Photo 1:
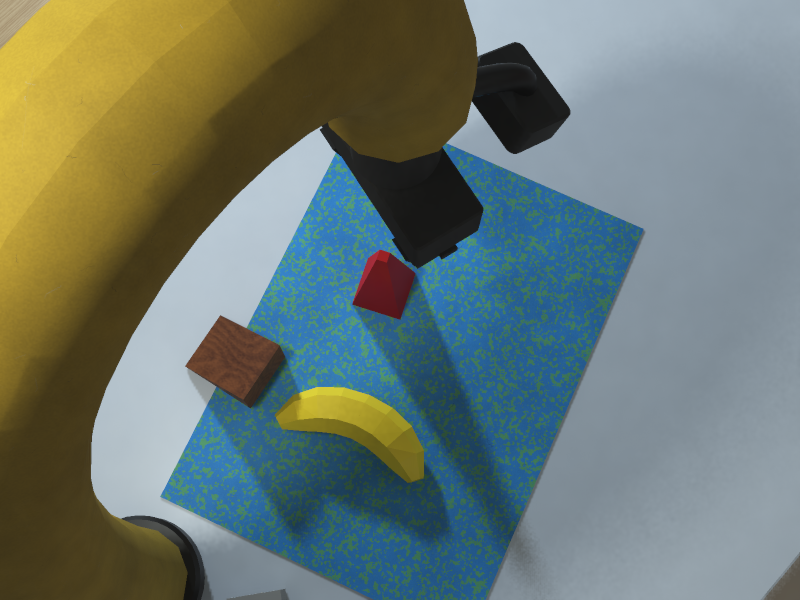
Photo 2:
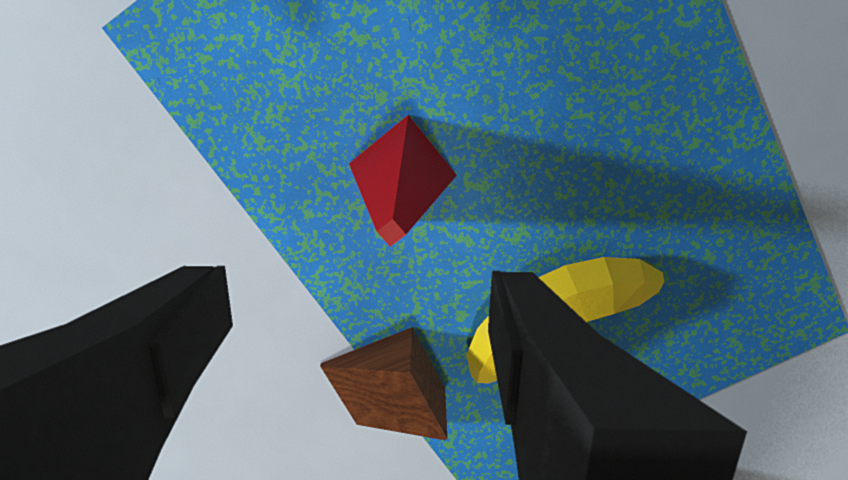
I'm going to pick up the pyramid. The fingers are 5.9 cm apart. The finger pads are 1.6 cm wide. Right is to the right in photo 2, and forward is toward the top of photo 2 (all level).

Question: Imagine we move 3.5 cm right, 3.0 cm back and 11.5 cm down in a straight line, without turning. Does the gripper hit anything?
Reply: Yes
